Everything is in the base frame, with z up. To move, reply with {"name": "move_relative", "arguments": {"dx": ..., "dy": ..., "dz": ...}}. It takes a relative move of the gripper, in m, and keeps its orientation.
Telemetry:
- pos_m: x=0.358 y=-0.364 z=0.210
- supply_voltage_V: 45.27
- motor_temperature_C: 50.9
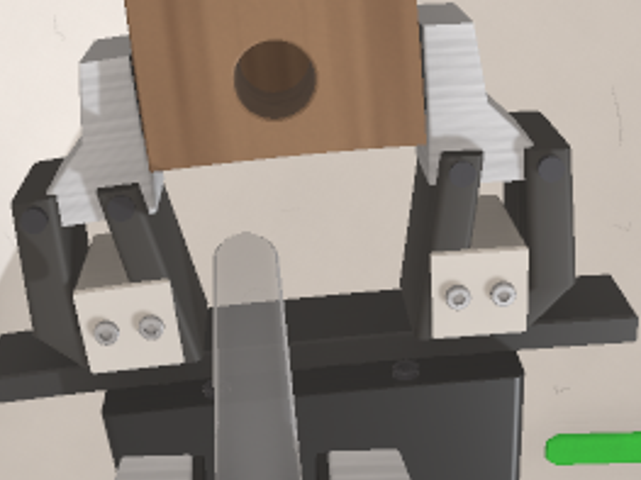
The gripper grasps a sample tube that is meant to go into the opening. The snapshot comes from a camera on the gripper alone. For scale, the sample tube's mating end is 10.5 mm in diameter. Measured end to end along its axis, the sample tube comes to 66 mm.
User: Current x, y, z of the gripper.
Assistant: x=0.358 y=-0.364 z=0.210
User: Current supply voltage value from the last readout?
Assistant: 45.27 V
